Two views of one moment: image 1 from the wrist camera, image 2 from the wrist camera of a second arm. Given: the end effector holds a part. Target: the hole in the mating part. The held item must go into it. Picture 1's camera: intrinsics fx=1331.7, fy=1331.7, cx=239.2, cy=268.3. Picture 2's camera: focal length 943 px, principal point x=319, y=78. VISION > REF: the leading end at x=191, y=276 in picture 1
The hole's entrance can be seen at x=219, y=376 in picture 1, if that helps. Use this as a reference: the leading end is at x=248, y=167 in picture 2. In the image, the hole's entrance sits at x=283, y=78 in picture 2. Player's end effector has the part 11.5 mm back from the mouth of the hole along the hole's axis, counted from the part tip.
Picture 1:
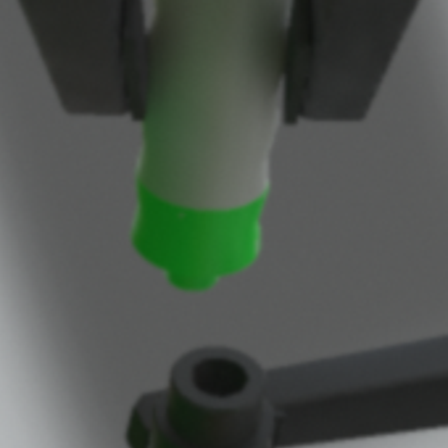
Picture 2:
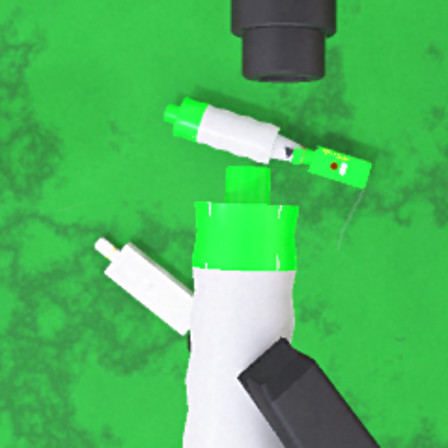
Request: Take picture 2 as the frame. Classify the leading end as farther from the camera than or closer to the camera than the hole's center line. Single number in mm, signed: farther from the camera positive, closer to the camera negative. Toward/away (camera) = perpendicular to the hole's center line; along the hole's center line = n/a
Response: 2.6
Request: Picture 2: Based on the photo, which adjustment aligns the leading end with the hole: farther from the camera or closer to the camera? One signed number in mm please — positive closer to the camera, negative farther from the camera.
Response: 2.6
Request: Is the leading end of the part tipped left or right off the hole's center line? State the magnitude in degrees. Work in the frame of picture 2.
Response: Right, 2°
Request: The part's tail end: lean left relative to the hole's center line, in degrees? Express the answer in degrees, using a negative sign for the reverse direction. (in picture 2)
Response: 2
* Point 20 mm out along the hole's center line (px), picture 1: x=238, y=232
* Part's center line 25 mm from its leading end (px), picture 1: x=214, y=67
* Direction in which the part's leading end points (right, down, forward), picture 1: [-0.11, 0.80, 0.58]
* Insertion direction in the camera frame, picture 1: [-0.11, 0.78, 0.62]
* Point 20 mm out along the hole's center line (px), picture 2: x=282, y=233
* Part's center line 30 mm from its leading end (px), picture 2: x=238, y=403
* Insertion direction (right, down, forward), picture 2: [0.00, -0.99, 0.12]
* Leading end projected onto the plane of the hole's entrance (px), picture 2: x=249, y=80
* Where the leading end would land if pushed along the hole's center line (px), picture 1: x=182, y=355
